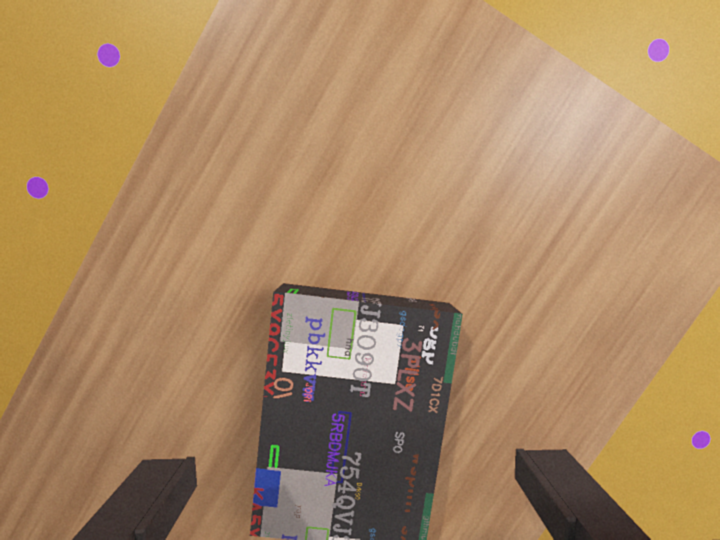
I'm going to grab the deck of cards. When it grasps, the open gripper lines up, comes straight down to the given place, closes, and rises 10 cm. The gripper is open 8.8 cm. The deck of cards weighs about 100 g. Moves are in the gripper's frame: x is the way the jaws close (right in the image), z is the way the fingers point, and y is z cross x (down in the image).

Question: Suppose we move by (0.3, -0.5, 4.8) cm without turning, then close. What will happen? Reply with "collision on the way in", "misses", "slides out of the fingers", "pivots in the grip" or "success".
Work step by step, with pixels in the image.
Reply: Open fingertips: (251, 380) and (470, 375)
Their height above the table: 0.8 cm
Way in: clear.
The fingers overlap it by 1.1 cm from their tips.
Width at the pads: 7.0 cm
Once gripped, the pads press on it about 10° from head-on.
Weight: about 100 g
Center of mass: (352, 415), 1.5 cm horizontally from the middle of where it's gripped
The pads can hold that.
Answer: success

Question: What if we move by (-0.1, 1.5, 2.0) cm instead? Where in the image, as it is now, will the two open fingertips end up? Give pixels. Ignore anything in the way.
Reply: (221, 474) and (484, 467)

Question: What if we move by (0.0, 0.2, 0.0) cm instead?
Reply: (195, 476) and (512, 468)

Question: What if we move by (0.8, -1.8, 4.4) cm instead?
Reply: (261, 352) and (488, 348)

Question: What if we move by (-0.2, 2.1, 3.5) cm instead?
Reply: (233, 460) and (466, 455)

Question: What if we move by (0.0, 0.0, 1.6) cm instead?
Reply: (217, 437) and (493, 431)

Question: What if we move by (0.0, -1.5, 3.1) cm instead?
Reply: (229, 374) and (479, 369)
